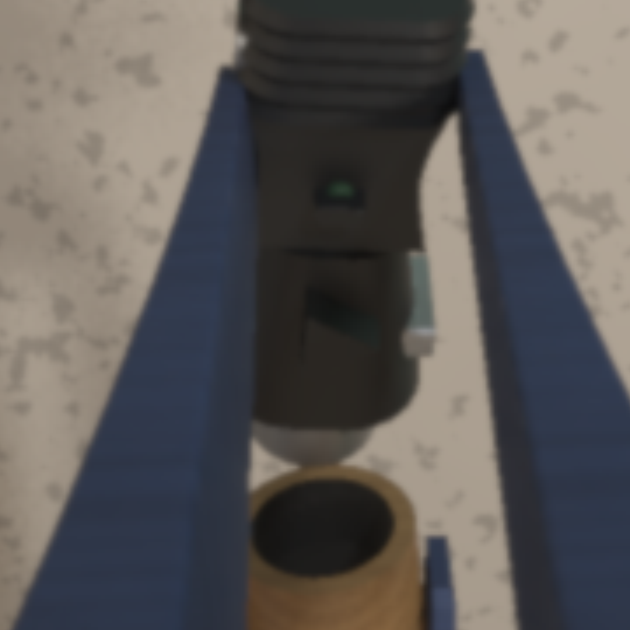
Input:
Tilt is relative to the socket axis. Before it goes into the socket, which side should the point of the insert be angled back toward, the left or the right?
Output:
It should be angled back toward the right.
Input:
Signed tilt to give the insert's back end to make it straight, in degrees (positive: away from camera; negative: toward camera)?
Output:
+15°
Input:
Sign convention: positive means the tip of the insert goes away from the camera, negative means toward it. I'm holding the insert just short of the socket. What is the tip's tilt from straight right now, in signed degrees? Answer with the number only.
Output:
15
